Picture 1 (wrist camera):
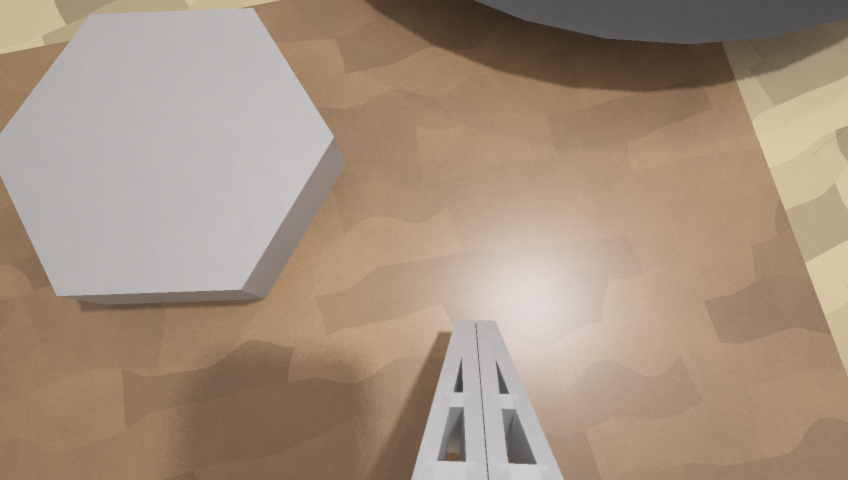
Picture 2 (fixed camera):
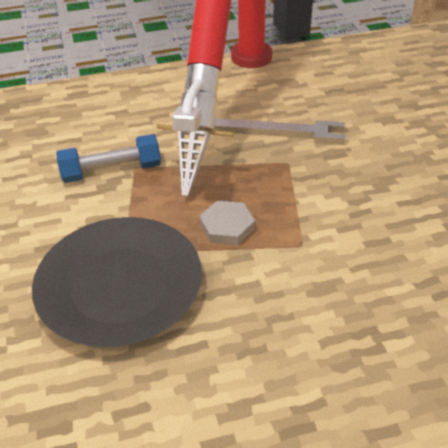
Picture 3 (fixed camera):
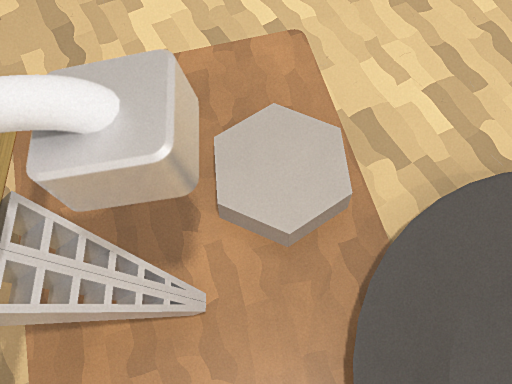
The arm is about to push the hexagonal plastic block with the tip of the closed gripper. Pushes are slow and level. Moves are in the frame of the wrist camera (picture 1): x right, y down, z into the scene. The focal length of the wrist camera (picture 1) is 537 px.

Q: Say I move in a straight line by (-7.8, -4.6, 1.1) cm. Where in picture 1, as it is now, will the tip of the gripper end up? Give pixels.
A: (169, 149)

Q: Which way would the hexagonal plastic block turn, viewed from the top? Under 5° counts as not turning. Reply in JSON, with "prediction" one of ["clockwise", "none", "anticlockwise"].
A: {"prediction": "none"}

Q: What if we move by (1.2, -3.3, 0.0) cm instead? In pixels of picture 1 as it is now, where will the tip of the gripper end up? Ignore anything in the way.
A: (524, 196)

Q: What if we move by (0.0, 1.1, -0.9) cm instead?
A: (477, 391)
